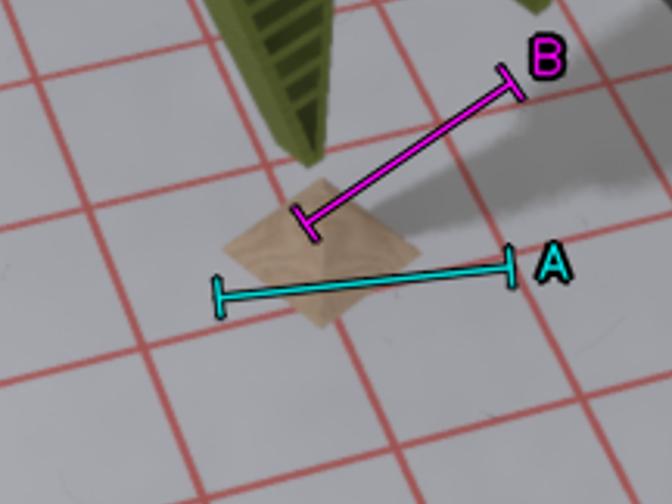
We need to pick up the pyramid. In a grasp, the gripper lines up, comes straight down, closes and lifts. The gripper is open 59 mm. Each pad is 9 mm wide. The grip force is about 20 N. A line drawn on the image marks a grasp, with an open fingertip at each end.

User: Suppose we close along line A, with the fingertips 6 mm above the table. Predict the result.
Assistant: It slips out of the fingers as they lift.
